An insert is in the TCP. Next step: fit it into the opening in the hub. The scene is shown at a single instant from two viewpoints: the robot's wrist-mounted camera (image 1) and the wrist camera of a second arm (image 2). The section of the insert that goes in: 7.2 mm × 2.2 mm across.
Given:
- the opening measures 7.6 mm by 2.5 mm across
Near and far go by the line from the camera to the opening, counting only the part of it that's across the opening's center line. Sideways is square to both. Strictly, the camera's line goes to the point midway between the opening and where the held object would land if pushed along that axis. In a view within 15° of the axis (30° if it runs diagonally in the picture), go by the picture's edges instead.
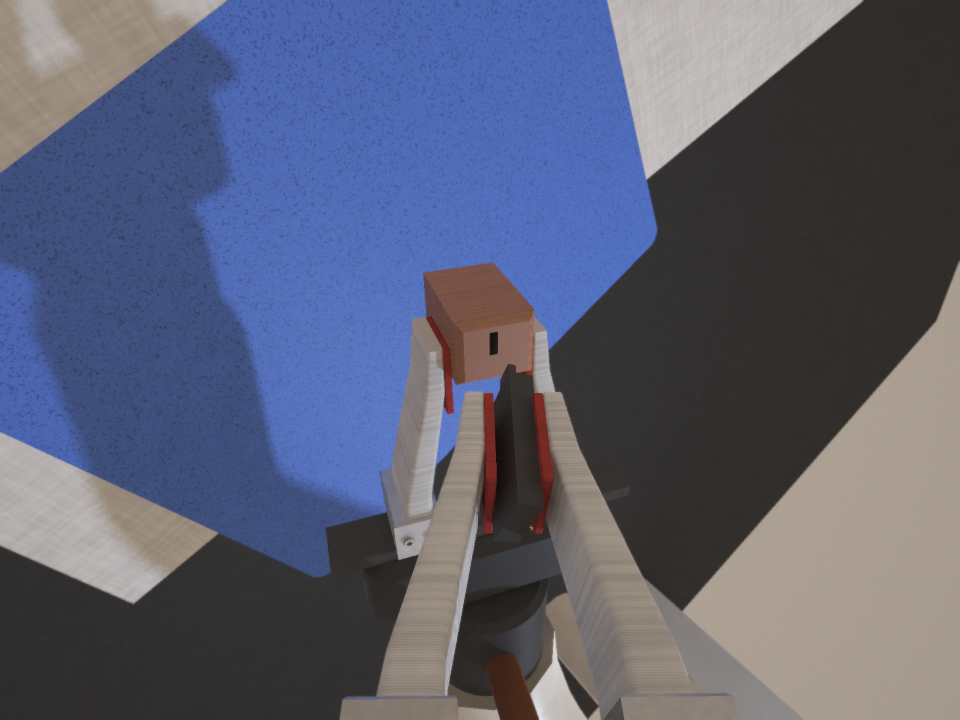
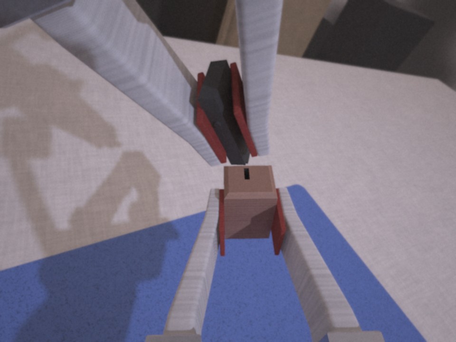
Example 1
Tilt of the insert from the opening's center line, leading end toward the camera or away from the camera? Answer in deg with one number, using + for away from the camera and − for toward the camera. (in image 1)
-2
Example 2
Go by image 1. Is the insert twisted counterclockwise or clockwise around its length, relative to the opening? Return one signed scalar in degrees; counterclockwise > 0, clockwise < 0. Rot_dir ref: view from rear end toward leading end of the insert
-16
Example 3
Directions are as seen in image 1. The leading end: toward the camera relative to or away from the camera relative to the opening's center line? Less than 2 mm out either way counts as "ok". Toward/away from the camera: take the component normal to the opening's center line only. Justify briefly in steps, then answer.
Image 1: leading end at (507, 372), opening at (493, 343)
Image 2: leading end at (247, 157), opening at (246, 173)
Let g be the gap along the axis, d the offset away from image 1's camera, and s the offset to the right in image 1
s ≈ -1.3 mm
In image 1 it looks 8.7 mm out along the axis: 0.59 g + 0.8 d + 0.01 s = 8.7
In image 2 it looks 7.4 mm out along the axis: 0.68 g - 0.6 d + 0.42 s = 7.4
Solving: g = 12.9 mm, d = 1.4 mm
Answer: ok
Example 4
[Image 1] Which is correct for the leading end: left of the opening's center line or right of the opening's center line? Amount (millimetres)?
left, 1.3 mm
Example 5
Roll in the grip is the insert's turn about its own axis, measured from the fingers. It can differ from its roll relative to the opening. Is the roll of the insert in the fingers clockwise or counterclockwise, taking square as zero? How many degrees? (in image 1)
clockwise, 16°
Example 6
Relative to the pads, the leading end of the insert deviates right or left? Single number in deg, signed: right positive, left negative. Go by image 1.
0
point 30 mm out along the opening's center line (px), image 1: (534, 403)
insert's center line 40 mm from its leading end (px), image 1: (516, 504)
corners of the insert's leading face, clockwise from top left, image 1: (508, 363), (515, 364), (507, 382), (499, 380)
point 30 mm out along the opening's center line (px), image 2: (250, 123)
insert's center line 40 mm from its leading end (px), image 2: (217, 90)
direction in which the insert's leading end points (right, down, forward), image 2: [0.30, 0.49, 0.82]
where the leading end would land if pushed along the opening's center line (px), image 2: (245, 176)
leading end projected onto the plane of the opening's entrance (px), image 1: (491, 349)
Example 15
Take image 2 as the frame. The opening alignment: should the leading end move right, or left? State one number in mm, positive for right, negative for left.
0.3
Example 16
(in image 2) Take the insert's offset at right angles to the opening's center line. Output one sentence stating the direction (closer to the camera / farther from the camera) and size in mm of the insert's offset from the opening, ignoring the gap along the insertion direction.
The insert is 1.8 mm closer to the camera.
